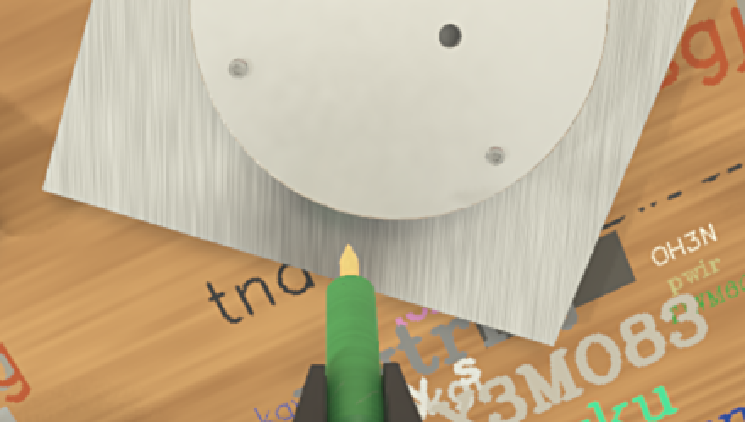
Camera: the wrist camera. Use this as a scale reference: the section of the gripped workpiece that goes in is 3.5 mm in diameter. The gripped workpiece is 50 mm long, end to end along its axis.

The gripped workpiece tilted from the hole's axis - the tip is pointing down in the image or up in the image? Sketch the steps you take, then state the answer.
Tip at (348, 245)
30 mm back along its center line: (352, 352)
If it were straight, that would be at (353, 296)
The difference has a component of 59.9 px down in the image
At about 5.72 px/mm, that's 59.9 / 5.72 = 10.5 mm
Its tail end leans asin(10.5 / 30) = 20° that way, so its tip points up in the image
So: up
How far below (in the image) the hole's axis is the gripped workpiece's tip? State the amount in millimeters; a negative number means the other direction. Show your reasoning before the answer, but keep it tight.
Tip at (348, 245), hole at (450, 36)
Gap along the axis ≈ 19.8 mm
Pushed straight in, it lands at (345, 219)
Its miss has a component of 182.2 px down in the image
Scale that way ≈ 4.79 px/mm
Offset = 182.2 / 4.79 = 38.0 mm
So: 38.0
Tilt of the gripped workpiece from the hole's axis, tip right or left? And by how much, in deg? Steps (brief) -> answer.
Tip at (348, 245)
30 mm back along its center line: (352, 352)
If it were straight, that would be at (353, 296)
The difference has a component of 1.5 px left
At about 6.09 px/mm, that's 1.5 / 6.09 = 0.2 mm
Its tail end leans asin(0.2 / 30) = 0° that way
So: 0°
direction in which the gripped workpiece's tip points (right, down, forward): [-0.07, -0.59, 0.81]
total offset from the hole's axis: 43.9 mm
